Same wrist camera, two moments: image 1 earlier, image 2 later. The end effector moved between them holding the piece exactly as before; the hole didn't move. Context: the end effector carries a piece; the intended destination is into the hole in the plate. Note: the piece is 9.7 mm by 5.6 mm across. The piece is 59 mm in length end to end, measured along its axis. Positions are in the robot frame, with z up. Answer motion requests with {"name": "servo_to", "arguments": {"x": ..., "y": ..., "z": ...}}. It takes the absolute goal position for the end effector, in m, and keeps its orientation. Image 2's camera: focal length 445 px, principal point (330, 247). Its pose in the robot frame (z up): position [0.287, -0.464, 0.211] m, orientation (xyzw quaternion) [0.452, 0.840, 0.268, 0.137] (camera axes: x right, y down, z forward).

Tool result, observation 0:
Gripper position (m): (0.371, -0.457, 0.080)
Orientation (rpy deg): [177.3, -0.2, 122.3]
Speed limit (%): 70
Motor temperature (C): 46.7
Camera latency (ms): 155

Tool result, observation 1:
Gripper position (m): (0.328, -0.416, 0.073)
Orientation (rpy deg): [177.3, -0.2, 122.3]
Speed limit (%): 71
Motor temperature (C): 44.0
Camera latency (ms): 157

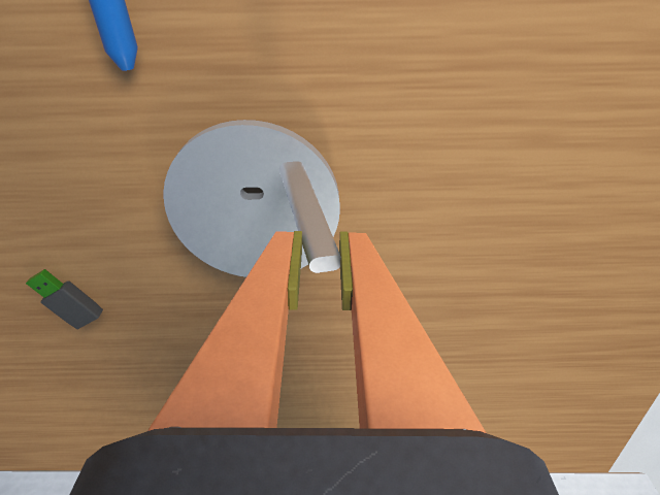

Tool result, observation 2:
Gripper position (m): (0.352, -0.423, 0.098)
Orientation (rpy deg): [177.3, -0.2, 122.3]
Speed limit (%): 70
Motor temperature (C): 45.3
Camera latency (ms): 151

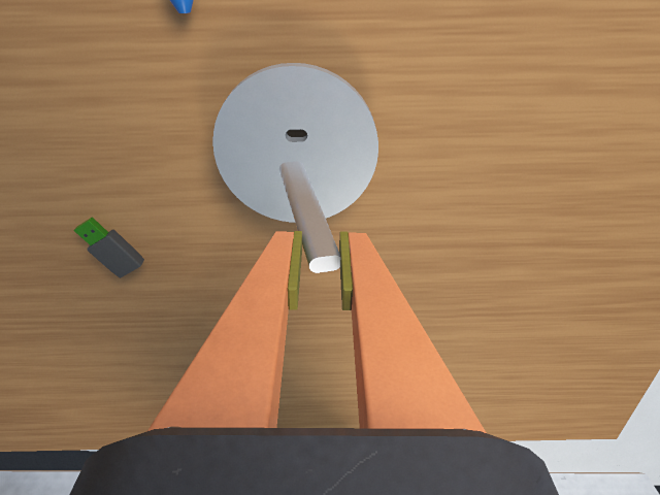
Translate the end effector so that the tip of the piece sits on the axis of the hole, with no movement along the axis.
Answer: {"name": "servo_to", "arguments": {"x": 0.353, "y": -0.423, "z": 0.098}}

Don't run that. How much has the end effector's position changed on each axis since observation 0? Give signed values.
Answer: (-0.019, 0.034, 0.018)

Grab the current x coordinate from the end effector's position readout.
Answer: 0.352
